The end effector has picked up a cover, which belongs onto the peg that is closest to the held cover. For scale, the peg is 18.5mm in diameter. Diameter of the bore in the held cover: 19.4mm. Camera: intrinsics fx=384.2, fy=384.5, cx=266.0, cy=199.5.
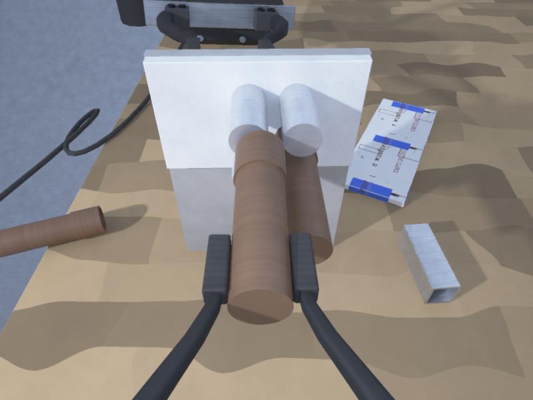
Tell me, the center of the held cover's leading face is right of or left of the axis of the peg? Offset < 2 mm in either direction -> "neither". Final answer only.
Right

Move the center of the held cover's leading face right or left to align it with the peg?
Left

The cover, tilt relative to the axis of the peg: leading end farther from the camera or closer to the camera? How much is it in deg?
Farther, 1°

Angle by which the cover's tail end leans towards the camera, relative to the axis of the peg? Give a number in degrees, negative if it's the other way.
1

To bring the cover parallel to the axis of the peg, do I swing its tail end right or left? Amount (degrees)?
Right, 1°

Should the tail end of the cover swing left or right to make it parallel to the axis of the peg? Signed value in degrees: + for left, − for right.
-1

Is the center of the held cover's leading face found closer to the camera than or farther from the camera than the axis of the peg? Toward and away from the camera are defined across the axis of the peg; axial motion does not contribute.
Farther

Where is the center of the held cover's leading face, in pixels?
(260, 150)

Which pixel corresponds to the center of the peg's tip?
(248, 141)

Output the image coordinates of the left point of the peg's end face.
(228, 141)

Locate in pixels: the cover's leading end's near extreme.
(260, 129)

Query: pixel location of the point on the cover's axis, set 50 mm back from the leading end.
(260, 232)

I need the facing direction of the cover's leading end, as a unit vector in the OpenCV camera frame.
[-0.01, -0.69, 0.72]

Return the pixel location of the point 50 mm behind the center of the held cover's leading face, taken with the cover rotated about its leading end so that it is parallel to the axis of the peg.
(262, 233)

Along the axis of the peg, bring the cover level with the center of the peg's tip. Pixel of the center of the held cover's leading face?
(260, 147)
